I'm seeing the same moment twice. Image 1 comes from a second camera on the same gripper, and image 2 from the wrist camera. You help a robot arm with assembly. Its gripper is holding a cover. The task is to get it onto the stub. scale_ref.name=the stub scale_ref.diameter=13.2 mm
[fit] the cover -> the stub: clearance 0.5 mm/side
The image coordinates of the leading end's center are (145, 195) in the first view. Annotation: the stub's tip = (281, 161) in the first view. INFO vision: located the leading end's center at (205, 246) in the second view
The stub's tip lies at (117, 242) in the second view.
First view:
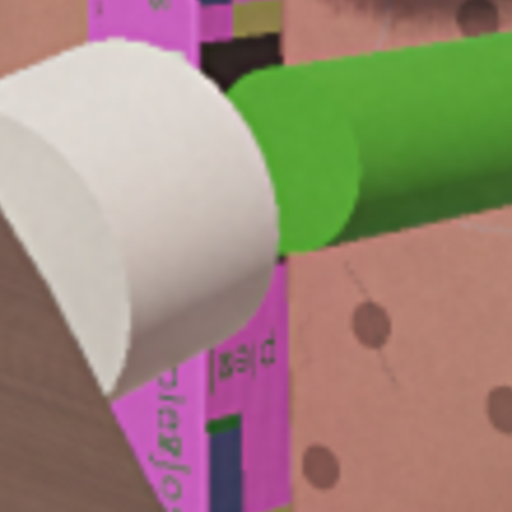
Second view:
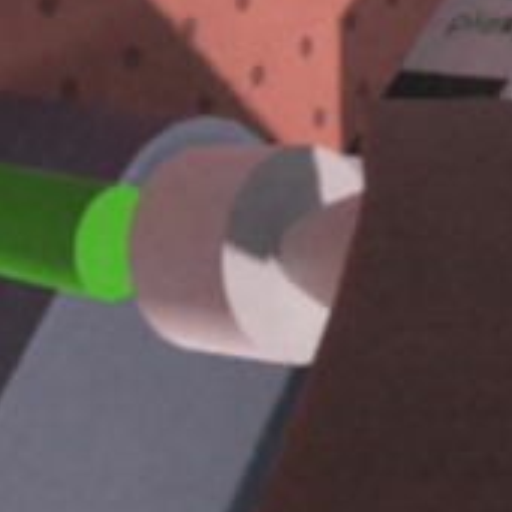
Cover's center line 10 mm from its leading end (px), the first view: (51, 241)
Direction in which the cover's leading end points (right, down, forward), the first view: [0.70, -0.26, 0.66]
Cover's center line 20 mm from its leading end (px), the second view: (334, 255)
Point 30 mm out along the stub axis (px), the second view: (323, 286)
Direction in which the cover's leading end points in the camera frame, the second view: [-0.65, 0.08, 0.75]
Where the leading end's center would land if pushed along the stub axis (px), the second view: (120, 228)
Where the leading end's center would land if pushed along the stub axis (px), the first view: (266, 172)
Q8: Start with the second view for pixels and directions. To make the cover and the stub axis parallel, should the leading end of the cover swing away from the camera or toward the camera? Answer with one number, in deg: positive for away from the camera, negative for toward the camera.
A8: -9
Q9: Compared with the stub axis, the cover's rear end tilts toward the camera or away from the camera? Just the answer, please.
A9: Toward
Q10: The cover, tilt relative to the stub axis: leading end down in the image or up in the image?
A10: Down
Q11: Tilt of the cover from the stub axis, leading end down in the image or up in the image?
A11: Down
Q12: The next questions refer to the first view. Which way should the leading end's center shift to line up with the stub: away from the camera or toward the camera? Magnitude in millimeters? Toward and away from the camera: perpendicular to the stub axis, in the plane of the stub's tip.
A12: Toward, 1.5 mm
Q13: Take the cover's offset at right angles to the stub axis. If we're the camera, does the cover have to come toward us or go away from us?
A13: toward us
